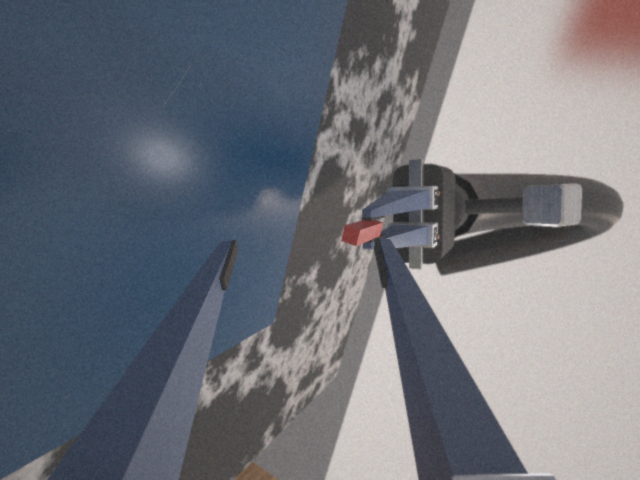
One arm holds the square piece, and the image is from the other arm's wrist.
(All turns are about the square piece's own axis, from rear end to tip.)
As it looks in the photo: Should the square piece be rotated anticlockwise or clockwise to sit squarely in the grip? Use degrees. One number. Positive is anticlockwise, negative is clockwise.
16

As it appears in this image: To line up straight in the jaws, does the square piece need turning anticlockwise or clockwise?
anticlockwise
